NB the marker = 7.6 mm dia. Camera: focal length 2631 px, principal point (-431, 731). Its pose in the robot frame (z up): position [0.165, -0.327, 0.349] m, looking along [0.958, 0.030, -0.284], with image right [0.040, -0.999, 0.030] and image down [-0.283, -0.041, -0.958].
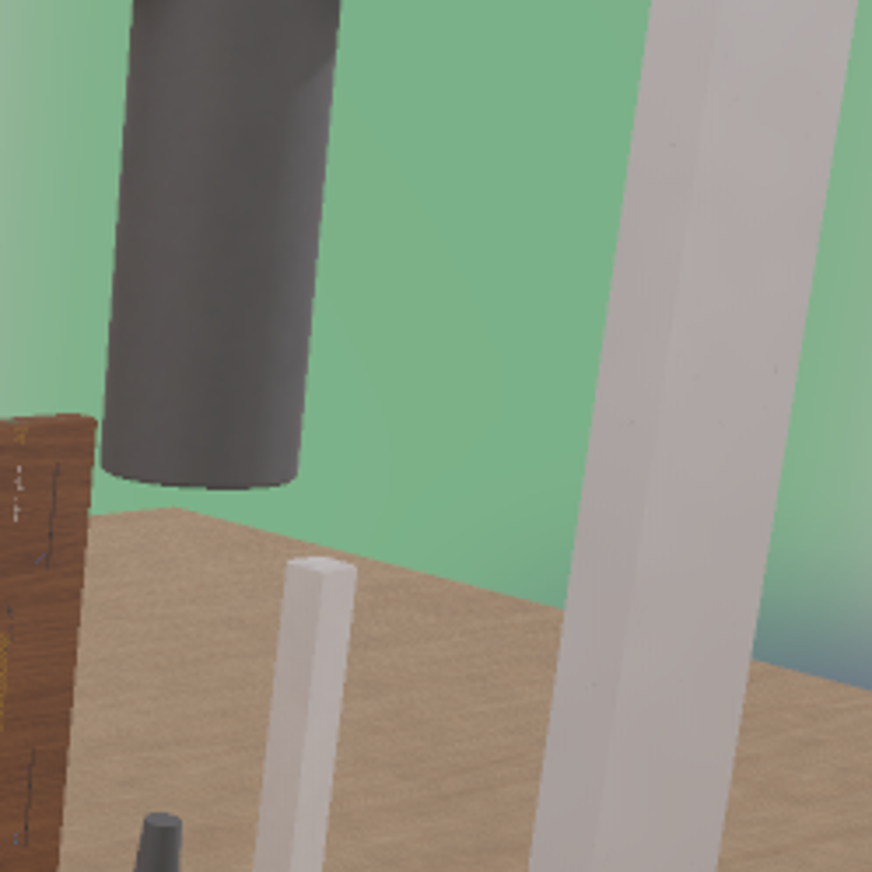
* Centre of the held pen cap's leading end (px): (197, 473)
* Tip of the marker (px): (162, 819)
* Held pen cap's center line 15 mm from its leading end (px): (218, 218)
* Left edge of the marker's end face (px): (144, 817)
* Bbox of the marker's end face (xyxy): [144, 812, 181, 826]
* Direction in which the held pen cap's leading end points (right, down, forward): [-0.02, 0.96, 0.26]
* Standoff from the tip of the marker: 21.9 mm
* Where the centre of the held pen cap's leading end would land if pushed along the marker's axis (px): (161, 811)
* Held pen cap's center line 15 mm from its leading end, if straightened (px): (224, 222)
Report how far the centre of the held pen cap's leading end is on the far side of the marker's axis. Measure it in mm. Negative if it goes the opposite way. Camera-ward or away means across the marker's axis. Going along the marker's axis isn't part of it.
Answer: 1.3
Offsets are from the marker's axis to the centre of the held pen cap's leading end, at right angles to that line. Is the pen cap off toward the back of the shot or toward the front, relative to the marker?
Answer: Toward the back
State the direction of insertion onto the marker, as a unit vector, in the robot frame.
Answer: [0.09, -0.01, -1.00]
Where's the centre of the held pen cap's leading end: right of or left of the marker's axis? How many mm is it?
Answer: Left, 0.2 mm
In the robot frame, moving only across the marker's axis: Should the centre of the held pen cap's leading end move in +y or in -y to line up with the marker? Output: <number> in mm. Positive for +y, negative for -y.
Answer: 0.1
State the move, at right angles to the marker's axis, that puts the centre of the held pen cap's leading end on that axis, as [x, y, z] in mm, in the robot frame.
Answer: [-1.3, 0.1, -0.1]
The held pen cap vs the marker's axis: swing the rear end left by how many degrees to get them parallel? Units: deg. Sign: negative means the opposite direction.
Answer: -1
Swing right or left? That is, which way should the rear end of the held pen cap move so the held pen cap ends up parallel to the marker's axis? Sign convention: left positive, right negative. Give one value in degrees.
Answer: -1
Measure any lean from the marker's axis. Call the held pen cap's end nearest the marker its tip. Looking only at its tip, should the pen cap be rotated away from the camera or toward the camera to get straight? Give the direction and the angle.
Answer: Away from the camera, 6°
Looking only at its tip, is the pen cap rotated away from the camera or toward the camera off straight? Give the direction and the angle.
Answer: Toward the camera, 6°
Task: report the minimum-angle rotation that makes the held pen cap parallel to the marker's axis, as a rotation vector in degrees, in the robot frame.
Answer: [0, -6, 0]
